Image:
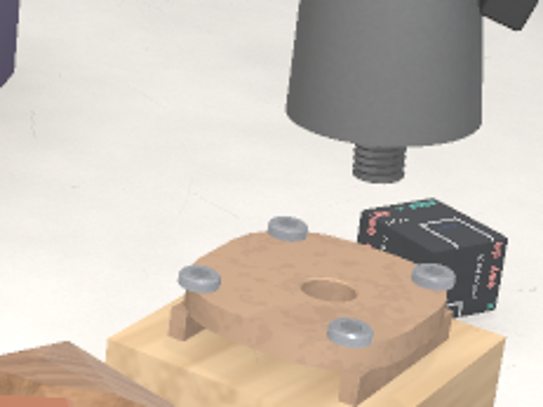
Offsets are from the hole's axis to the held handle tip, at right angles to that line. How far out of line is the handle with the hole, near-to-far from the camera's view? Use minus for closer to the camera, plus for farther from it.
-11.7 mm

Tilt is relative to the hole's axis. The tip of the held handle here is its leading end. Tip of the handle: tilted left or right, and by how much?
Right by 3.9°

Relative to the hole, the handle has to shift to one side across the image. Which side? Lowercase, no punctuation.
left
